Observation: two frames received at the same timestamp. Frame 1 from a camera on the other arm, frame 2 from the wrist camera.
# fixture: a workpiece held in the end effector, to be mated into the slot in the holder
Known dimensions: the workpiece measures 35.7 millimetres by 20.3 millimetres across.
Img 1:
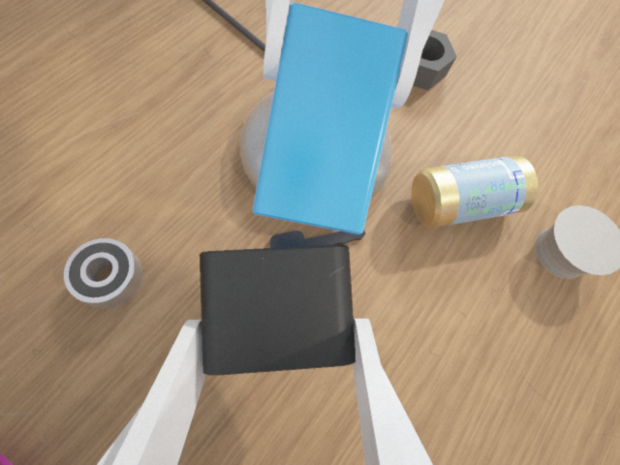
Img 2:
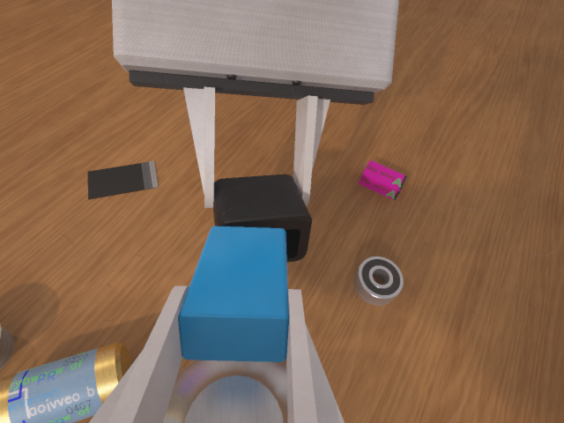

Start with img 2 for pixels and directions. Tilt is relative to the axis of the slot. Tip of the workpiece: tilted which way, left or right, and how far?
10° to the right

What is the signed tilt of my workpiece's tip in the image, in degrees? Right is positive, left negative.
10°

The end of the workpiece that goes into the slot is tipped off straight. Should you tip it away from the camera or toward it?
toward

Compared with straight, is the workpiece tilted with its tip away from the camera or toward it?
It's tilted with its tip away from the camera.

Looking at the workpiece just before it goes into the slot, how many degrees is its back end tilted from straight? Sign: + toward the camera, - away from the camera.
+17°

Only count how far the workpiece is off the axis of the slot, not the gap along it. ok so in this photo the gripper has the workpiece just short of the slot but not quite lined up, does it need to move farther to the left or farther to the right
farther to the right

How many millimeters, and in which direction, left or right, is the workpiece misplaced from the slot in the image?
8.0 mm, left

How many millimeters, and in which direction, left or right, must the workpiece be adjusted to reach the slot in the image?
8.0 mm, right

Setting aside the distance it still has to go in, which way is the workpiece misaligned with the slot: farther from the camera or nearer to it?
Nearer

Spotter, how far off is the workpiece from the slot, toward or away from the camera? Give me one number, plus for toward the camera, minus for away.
+13.8 mm
